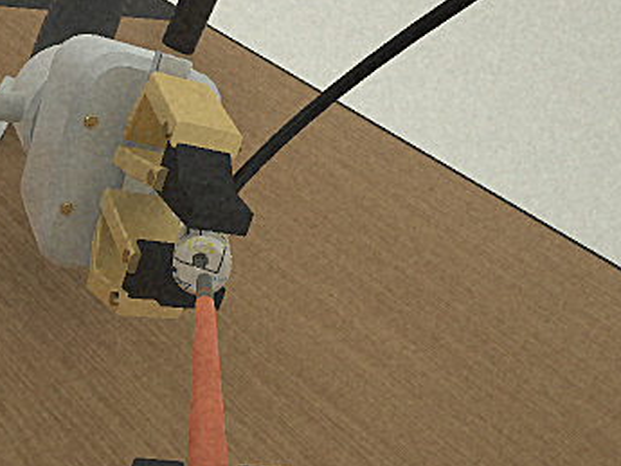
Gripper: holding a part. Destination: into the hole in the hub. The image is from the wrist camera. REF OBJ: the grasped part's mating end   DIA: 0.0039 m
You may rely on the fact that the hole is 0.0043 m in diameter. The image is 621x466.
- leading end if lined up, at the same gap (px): x=200, y=274

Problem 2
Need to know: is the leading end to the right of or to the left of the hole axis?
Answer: right

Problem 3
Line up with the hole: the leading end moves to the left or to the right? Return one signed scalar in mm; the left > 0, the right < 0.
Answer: 1.0
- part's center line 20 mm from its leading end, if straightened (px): x=205, y=319
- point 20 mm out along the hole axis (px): x=200, y=295
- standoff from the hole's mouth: 8.2 mm
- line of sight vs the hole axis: 23°
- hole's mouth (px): x=200, y=261
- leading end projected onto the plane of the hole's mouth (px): x=204, y=266

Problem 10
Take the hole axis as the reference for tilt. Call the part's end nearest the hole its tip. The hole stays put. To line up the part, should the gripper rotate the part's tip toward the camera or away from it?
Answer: Rotate the tip 9° away from the camera.
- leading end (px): x=204, y=279
